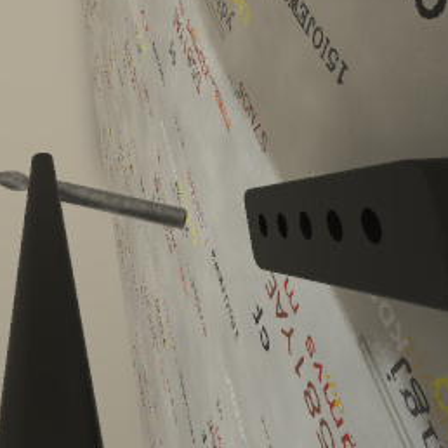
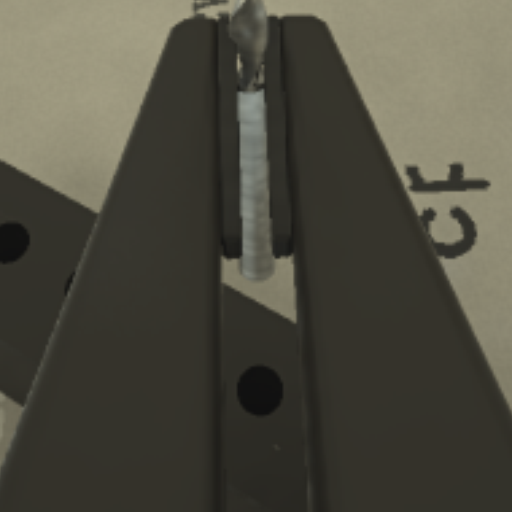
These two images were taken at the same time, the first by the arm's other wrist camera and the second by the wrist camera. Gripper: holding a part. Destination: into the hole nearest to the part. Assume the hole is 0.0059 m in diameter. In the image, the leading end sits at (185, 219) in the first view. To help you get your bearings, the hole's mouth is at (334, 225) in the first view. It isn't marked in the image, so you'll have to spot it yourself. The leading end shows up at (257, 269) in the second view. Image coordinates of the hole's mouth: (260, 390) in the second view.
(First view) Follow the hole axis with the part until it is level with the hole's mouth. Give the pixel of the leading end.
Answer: (329, 212)
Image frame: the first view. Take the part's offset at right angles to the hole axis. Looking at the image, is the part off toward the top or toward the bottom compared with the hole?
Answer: It's off toward the top of the image.
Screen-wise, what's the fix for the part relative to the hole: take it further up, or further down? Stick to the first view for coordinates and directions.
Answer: Take it further down on the screen.
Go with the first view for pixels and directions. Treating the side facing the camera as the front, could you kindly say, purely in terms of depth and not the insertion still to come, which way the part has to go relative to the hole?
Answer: Toward the front
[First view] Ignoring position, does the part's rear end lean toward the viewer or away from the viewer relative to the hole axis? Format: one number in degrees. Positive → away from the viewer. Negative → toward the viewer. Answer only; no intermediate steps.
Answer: 9.0
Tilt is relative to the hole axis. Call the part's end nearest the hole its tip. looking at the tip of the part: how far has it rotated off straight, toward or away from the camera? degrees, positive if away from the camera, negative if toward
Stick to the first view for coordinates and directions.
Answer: -9.0°
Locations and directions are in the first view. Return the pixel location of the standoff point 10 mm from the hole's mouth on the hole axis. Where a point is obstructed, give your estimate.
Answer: (282, 228)
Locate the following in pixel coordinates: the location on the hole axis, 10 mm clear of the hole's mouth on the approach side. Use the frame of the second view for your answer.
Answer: (258, 358)
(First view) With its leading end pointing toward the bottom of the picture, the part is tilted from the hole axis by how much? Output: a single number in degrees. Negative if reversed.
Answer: 15.6
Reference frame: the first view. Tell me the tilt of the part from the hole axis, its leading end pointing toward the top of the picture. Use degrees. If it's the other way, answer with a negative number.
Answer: -15.6
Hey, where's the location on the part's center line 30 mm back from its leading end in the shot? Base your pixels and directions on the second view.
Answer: (248, 51)
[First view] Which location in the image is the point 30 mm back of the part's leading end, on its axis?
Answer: (41, 186)
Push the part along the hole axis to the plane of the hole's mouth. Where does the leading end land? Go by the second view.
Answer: (261, 368)
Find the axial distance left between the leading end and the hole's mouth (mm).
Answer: 28.1 mm
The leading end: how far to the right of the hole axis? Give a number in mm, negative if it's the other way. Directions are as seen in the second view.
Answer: 0.3
